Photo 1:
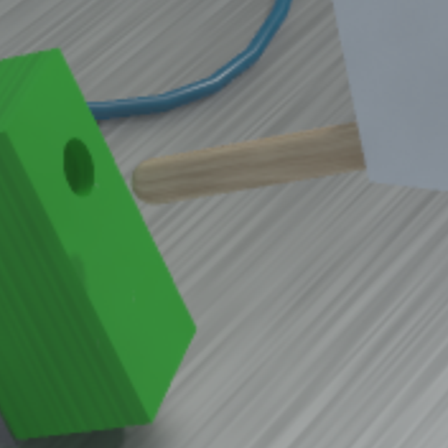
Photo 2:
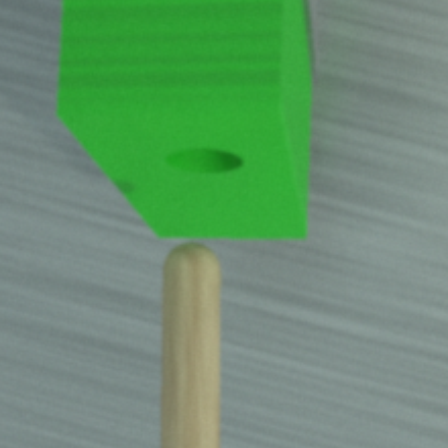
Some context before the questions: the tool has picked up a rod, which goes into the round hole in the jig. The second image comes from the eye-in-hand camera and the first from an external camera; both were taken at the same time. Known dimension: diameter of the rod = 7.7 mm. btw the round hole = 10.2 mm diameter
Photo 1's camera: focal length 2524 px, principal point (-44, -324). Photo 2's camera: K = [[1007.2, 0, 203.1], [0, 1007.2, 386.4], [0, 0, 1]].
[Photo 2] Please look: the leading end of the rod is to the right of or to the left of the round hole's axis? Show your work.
Tip at (191, 242), round hole at (204, 161)
Gap along the axis ≈ 9.8 mm
Pushed straight in, it lands at (194, 170)
Its miss has a component of 9.2 px to the left
Scale that way ≈ 7.62 px/mm
Offset = 9.2 / 7.62 = 1.2 mm
=> left
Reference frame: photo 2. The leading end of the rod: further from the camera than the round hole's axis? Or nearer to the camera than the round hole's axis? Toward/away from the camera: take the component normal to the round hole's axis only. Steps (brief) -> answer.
Photo 2: tip at (191, 242), round hole at (204, 161)
Photo 1: tip at (134, 185), round hole at (78, 167)
Let g be the gap along the axis, d the offset away from photo 2's camera, and s the offset to the right in photo 2
s ≈ -1.2 mm
In photo 2 it looks 10.6 mm out along the axis: 0.95 g + 0.3 d = 10.6
In photo 1 it looks 4.5 mm across the axis (down is positive): 0.94 d - 0.35 s = 4.5
Solving: g = 9.8 mm, d = 4.3 mm
=> further
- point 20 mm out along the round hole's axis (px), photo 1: (181, 149)
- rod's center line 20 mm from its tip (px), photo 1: (241, 166)
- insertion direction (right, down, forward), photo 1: [-0.83, 0.25, 0.51]
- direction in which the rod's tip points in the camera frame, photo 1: [-0.84, 0.25, 0.48]
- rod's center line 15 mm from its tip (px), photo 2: (190, 355)
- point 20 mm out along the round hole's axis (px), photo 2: (198, 314)
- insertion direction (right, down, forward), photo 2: [0.04, -1.00, 0.09]
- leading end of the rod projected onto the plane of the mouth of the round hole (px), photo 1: (84, 193)
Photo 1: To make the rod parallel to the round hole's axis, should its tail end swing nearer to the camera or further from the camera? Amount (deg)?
2 degrees nearer
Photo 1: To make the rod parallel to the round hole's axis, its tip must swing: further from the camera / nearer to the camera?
further
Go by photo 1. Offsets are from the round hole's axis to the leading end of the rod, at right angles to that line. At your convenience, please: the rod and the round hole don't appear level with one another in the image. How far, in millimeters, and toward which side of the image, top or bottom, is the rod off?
Toward the bottom, 4.5 mm
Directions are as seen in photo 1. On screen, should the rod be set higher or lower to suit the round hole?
higher
